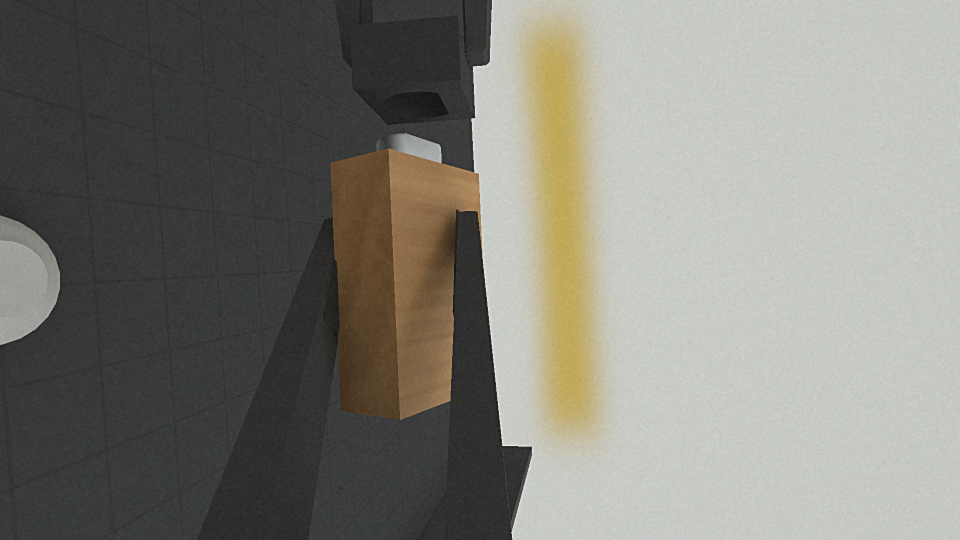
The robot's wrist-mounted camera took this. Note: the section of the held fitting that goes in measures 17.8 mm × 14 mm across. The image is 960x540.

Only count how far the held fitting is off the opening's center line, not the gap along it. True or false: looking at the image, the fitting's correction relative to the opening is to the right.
True
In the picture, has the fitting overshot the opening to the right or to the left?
It has overshot to the left.
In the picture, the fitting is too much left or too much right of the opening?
Too much left
